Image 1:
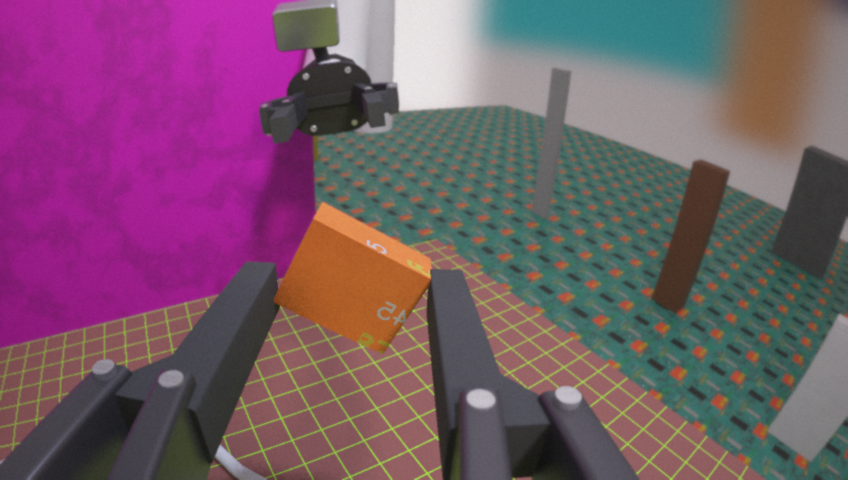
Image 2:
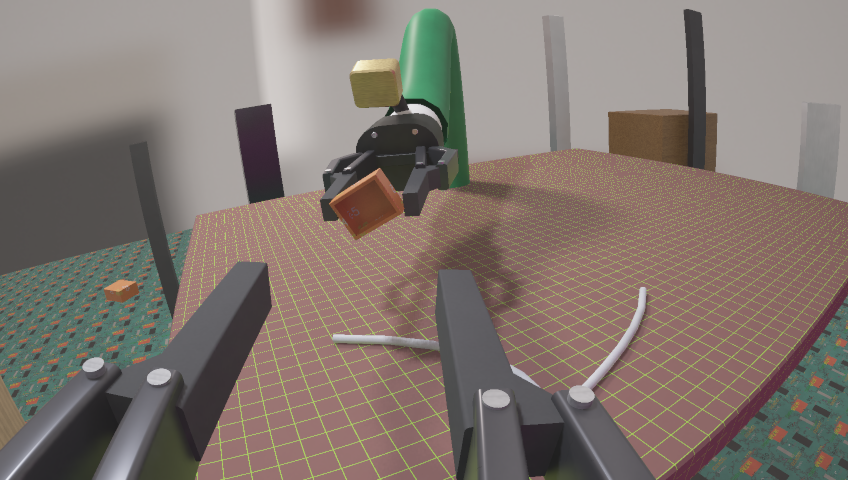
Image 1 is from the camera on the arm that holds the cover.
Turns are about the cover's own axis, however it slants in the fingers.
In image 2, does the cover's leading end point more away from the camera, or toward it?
toward

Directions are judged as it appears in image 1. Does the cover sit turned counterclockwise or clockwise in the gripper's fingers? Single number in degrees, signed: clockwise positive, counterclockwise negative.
27

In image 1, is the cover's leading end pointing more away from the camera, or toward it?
away

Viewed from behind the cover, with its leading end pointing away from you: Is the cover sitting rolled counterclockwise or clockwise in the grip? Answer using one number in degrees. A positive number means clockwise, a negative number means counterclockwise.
27

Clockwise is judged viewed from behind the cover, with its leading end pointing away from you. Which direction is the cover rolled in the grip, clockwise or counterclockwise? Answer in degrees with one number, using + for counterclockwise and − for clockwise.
-27
